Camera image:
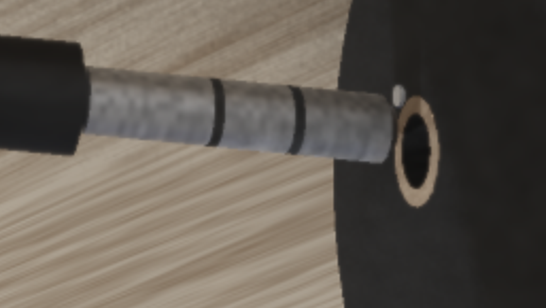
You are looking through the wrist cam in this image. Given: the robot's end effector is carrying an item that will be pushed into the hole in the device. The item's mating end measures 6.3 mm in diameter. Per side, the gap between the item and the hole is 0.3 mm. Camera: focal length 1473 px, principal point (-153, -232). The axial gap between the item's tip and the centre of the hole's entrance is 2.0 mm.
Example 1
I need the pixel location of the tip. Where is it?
(389, 129)
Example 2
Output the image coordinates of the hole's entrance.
(416, 151)
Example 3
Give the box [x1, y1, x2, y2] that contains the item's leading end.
[380, 105, 398, 153]
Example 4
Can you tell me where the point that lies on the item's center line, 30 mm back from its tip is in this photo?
(74, 98)
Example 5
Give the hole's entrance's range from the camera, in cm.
15.2 cm
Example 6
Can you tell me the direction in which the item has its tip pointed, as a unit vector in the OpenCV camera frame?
[1.00, 0.10, 0.00]
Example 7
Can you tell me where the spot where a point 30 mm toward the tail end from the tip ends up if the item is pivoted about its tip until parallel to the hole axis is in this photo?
(74, 98)
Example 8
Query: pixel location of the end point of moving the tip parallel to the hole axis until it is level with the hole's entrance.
(409, 131)
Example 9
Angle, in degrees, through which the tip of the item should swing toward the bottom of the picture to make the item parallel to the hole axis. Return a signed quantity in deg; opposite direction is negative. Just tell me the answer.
0
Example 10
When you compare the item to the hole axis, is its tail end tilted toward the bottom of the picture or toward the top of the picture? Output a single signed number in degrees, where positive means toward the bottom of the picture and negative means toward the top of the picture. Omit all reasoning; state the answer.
0
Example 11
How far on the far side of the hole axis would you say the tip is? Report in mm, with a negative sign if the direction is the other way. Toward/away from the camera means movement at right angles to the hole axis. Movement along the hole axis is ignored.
1.5
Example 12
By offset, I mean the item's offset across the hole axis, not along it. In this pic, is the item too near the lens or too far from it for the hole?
Too far
